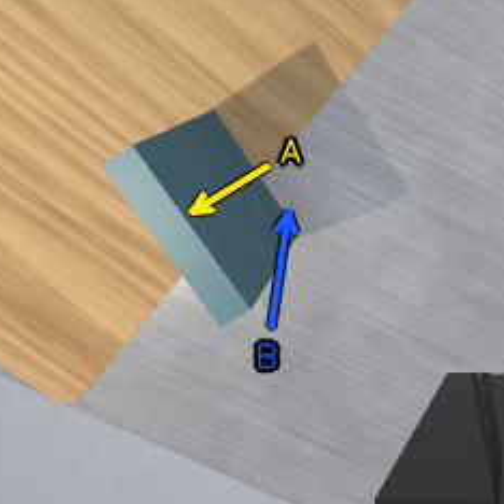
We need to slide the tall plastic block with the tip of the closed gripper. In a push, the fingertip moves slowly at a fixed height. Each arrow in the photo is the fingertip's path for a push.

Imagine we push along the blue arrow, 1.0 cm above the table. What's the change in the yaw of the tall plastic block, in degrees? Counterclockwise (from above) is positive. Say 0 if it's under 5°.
37
